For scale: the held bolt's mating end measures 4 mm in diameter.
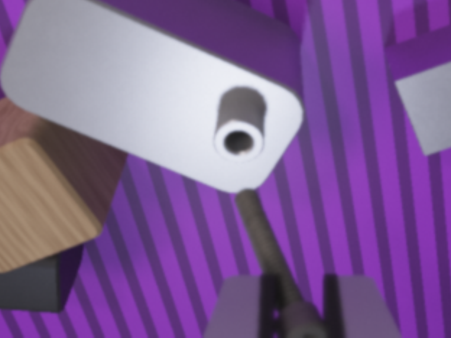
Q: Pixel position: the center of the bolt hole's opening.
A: x=238, y=142
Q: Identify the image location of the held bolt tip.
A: x=245, y=196
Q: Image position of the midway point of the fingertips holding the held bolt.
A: x=298, y=290
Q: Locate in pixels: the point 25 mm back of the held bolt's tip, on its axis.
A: x=297, y=323
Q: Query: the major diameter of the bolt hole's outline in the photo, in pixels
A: 28 px
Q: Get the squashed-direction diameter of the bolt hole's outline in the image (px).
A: 23 px
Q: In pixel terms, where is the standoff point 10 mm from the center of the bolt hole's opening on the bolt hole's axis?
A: x=235, y=176
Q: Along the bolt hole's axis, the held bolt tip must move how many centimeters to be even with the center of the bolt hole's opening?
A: 2.1 cm
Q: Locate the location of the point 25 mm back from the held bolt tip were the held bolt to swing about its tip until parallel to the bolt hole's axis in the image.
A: x=236, y=335
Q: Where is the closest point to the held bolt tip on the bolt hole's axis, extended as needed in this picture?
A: x=231, y=220
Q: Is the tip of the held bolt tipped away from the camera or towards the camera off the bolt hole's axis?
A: Away
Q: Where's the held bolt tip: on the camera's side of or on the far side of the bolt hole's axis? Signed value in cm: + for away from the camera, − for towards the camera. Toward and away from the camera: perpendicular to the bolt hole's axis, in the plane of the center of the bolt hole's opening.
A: -0.5
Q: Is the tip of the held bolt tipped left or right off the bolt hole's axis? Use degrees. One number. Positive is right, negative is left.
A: -18
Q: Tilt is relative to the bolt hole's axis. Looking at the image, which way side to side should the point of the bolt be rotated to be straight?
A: Right
